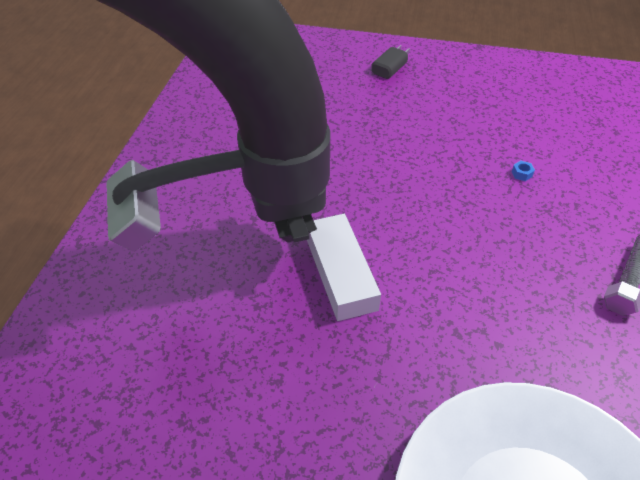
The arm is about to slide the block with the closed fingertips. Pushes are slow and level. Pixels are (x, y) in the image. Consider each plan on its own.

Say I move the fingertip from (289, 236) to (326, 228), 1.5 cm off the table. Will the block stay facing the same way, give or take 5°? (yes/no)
no

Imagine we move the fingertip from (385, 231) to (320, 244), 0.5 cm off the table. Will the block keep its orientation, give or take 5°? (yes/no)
no

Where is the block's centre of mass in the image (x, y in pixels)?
(341, 264)

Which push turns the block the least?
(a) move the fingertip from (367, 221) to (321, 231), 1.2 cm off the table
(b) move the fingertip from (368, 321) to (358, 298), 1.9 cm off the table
(b)

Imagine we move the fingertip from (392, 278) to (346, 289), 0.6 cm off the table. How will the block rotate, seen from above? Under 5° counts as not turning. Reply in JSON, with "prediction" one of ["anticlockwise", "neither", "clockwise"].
{"prediction": "clockwise"}

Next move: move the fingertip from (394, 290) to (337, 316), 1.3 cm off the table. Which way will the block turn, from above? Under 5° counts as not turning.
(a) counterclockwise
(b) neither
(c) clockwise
c

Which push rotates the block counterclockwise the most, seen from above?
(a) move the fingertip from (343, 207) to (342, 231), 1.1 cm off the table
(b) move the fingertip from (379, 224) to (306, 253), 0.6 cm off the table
(b)
